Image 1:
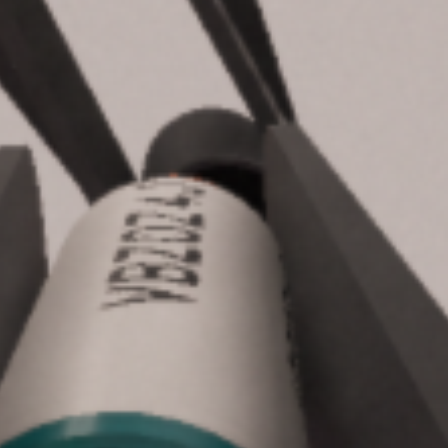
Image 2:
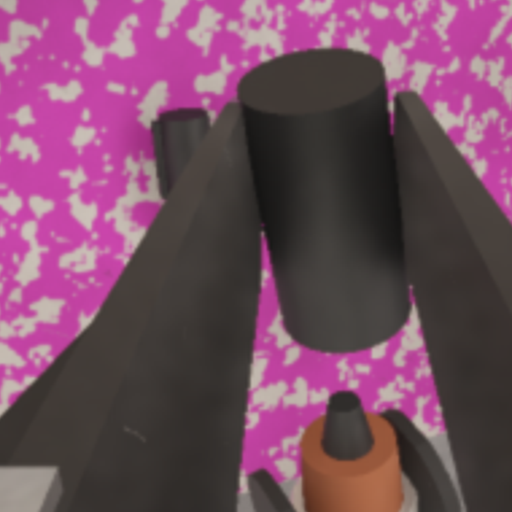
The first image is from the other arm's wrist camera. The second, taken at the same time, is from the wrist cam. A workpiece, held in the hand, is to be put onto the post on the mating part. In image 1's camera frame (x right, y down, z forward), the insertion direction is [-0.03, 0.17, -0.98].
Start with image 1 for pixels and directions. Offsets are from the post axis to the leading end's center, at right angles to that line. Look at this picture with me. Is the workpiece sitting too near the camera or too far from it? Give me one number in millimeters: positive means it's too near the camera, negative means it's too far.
-4 mm

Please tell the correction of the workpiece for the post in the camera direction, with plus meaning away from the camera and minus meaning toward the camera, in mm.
-4 mm

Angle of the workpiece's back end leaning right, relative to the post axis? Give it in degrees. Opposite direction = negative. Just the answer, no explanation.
-3

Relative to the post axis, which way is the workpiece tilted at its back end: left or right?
left

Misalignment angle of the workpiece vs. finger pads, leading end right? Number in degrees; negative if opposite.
4

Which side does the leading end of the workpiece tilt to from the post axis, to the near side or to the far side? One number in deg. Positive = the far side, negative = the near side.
-2

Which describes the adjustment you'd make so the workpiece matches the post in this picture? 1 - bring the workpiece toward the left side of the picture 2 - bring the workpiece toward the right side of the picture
1

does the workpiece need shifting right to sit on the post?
no
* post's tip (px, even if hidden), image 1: (180, 228)
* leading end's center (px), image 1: (224, 240)
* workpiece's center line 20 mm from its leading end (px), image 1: (216, 201)
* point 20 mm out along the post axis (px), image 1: (187, 182)
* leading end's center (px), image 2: (347, 312)
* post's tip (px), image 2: (343, 401)
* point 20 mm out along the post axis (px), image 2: (333, 289)
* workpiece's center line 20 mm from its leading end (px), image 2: (327, 190)
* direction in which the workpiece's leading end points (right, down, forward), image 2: [0.09, 0.90, 0.43]
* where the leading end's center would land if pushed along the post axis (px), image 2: (352, 373)
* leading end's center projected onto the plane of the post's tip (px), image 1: (223, 270)
